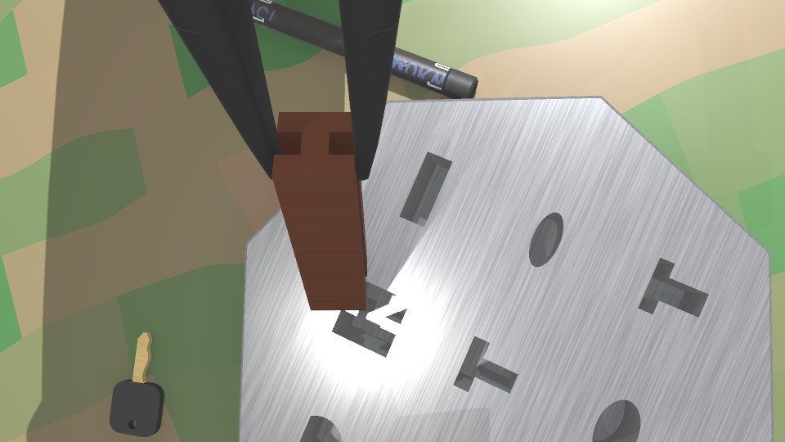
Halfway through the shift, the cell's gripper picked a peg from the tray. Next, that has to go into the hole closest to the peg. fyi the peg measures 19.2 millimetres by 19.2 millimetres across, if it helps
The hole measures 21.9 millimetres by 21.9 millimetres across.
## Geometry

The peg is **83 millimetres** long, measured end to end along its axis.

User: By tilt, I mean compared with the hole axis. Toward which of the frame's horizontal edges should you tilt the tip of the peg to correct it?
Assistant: Toward the top edge
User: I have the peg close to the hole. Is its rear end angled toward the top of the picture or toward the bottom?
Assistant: Top
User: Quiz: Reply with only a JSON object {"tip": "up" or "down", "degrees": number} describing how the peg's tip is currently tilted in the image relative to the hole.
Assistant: {"tip": "down", "degrees": 26}
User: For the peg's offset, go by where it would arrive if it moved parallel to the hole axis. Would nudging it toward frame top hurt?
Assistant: Yes
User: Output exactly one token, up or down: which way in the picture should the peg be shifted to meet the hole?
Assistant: down
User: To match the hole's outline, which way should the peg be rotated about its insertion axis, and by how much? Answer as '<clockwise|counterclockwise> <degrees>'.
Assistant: clockwise 26
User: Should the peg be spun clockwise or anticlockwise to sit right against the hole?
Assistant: clockwise
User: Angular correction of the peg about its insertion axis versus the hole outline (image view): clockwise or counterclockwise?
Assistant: clockwise
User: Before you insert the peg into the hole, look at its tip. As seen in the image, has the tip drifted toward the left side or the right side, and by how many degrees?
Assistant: The left side, 9 degrees
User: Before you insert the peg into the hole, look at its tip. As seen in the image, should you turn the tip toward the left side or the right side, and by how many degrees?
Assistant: The right side, 9 degrees
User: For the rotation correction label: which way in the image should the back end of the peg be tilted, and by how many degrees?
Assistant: Left, 9°
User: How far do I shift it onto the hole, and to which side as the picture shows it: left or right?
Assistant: 10.0 mm to the right
